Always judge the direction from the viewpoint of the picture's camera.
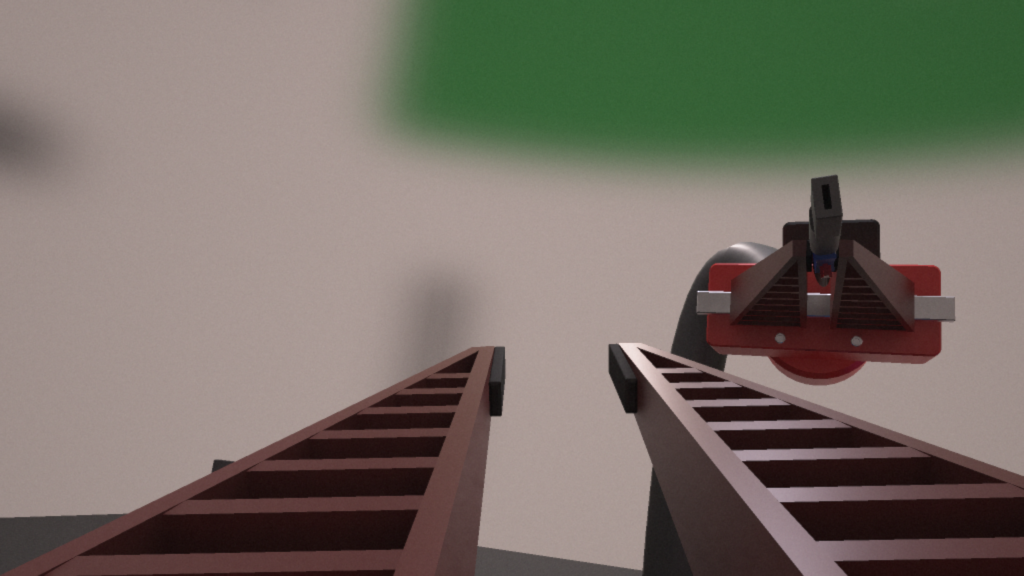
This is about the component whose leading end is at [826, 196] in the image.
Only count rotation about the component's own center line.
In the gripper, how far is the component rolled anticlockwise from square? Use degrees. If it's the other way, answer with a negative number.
+8
